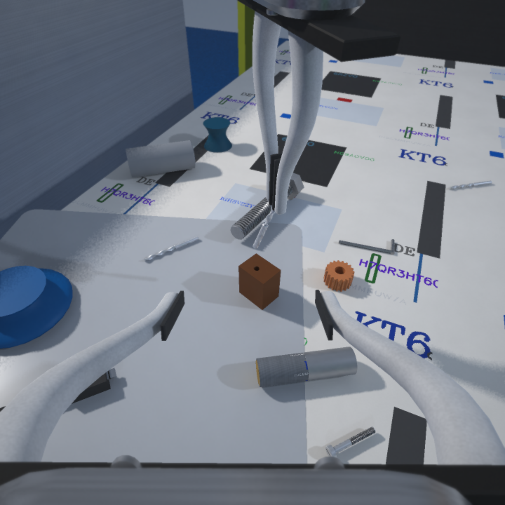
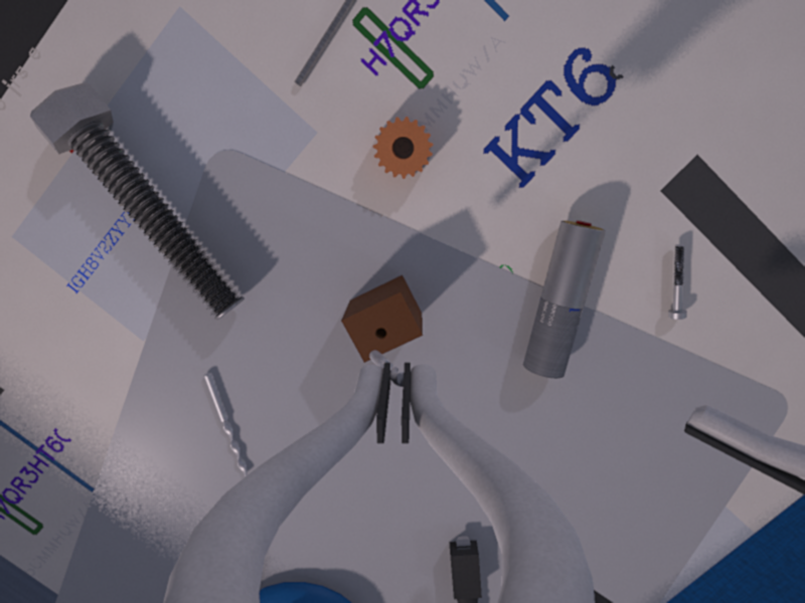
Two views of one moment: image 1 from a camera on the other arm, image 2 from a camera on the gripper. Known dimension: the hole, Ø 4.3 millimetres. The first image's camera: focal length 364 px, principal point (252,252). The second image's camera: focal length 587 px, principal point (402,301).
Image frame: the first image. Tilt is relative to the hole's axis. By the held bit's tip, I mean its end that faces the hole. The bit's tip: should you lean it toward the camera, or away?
toward
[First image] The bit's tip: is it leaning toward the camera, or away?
away
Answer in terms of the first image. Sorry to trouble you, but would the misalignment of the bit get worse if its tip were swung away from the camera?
Yes
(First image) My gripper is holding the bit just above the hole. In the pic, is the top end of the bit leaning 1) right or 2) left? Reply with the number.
1
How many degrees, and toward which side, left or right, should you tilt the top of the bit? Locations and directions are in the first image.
16 degrees, left
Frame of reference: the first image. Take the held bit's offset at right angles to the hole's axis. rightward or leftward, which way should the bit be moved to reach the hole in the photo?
rightward
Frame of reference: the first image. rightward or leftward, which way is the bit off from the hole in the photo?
leftward
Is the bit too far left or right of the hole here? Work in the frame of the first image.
left
